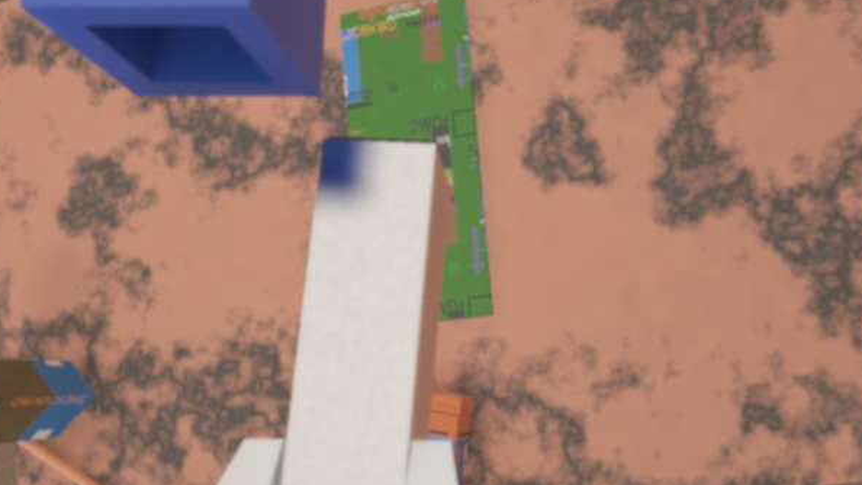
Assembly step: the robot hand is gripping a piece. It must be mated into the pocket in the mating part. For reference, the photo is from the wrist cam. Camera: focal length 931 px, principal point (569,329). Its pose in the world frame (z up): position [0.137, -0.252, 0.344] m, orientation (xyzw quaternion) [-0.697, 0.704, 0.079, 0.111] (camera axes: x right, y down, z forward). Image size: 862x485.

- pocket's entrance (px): (186,56)
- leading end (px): (390,158)
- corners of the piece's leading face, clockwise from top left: (332,136), (430,140), (443,179), (354,175)
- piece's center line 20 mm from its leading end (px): (375,302)
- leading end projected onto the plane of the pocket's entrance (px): (392,125)
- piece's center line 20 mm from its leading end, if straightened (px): (383,305)
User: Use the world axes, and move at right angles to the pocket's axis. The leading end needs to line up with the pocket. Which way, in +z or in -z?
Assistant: +z
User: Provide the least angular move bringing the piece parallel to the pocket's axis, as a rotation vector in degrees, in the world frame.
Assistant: [0, -6, 0]
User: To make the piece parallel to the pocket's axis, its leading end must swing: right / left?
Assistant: left
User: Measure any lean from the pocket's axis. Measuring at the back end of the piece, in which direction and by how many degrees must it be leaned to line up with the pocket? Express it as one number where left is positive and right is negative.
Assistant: -3°
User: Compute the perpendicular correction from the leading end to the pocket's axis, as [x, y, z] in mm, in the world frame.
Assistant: [2.4, 13.1, 25.2]
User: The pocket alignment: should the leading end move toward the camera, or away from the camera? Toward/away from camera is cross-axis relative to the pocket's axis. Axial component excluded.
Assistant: toward
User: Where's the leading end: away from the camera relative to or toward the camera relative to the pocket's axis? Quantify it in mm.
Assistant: 14 mm away
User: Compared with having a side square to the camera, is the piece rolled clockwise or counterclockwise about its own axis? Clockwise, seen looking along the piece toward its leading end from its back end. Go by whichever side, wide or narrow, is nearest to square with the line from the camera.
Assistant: counterclockwise
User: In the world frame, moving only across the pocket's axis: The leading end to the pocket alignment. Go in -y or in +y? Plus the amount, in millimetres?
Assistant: 13 mm +y
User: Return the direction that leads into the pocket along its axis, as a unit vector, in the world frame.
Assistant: [1.00, 0.00, -0.09]
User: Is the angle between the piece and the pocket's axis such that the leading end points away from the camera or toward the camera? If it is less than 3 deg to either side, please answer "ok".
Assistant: away
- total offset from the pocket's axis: 28 mm
